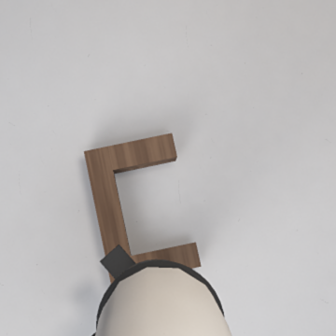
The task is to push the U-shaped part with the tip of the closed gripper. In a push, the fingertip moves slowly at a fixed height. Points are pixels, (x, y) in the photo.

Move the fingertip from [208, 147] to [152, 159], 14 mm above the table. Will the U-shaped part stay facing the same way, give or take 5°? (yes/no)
no
